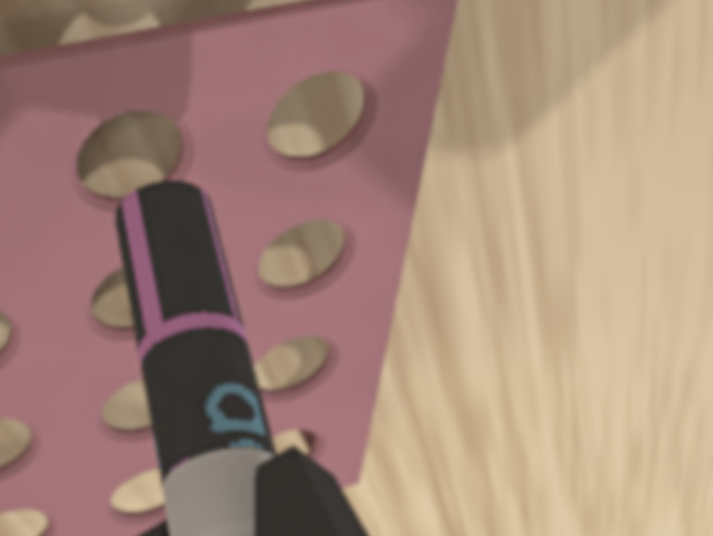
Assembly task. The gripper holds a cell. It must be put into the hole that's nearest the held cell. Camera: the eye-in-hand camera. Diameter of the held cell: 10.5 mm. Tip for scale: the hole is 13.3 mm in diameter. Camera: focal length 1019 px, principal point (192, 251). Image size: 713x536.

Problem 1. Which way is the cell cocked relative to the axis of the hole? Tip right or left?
Right
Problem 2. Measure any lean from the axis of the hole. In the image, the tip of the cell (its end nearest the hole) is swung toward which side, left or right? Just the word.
right
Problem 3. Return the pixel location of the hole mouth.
(133, 162)
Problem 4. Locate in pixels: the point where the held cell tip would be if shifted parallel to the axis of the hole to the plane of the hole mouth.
(129, 141)
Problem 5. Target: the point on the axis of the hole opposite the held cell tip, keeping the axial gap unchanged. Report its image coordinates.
(166, 233)
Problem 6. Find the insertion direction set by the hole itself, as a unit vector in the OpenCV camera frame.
[-0.32, -0.66, 0.68]
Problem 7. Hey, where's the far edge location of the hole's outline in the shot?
(150, 199)
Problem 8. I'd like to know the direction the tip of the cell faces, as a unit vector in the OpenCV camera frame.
[-0.18, -0.76, 0.62]
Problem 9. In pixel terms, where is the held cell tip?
(162, 211)
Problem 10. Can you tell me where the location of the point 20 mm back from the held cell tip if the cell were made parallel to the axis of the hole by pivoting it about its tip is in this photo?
(227, 348)
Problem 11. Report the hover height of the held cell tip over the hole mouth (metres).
0.0127
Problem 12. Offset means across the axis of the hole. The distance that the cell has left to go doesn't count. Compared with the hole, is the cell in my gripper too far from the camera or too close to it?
It's too close to the camera.
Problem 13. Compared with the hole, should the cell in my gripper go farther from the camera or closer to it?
It should go farther from the camera.
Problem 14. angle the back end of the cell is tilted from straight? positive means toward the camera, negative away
-3°
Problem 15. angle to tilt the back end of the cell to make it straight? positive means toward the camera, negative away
+3°
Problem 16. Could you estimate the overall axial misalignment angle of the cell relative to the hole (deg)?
10
